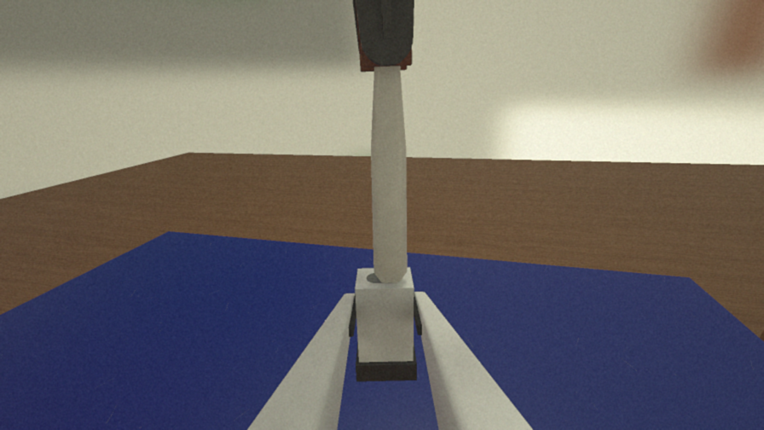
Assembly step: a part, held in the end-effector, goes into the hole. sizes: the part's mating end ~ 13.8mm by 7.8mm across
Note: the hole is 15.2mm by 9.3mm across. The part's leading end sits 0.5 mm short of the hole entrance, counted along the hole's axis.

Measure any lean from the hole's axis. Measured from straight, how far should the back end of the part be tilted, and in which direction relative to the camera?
9°, toward the camera
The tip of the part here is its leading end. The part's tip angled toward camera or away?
toward
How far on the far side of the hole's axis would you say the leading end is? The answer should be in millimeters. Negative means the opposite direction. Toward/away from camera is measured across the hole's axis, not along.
-3.7
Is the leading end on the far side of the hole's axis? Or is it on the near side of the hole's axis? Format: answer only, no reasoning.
Near side
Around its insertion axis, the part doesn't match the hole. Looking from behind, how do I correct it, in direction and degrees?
Clockwise by 5°
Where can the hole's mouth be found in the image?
(384, 277)
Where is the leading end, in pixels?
(390, 280)
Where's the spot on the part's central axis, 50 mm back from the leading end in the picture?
(388, 158)
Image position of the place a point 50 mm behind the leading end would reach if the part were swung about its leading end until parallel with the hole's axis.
(388, 159)
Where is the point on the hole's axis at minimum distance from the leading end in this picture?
(384, 276)
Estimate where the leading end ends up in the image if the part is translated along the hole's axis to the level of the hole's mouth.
(390, 281)
